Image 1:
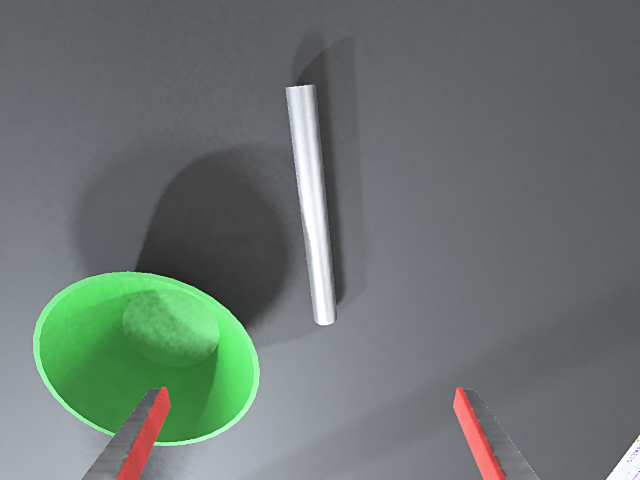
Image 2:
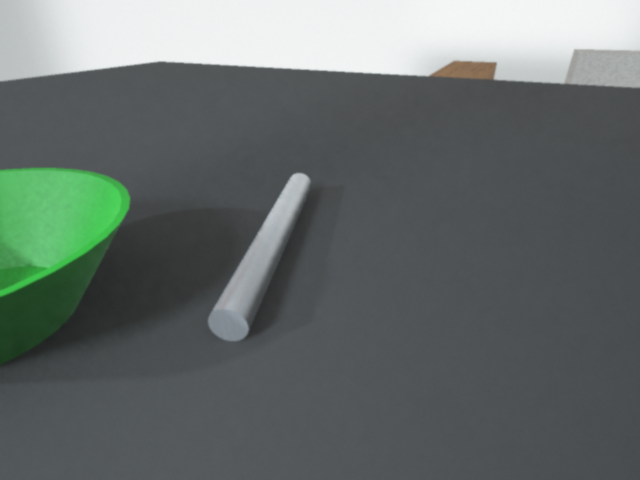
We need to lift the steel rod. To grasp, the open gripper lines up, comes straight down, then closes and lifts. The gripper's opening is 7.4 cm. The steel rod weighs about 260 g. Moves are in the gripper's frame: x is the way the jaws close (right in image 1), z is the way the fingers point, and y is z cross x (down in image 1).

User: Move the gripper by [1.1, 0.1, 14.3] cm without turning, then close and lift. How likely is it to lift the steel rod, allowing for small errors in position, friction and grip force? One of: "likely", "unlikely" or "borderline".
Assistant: unlikely

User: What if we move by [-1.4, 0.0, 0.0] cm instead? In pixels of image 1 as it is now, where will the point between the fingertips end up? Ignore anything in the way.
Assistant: [257, 395]

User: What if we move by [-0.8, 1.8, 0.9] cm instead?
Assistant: [285, 418]

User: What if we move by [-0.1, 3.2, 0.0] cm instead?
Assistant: [309, 479]

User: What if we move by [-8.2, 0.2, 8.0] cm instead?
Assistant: [132, 261]

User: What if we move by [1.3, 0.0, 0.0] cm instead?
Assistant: [361, 396]

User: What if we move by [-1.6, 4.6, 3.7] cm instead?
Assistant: [273, 410]

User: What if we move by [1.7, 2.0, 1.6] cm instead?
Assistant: [366, 404]

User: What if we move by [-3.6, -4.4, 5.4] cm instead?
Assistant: [209, 175]
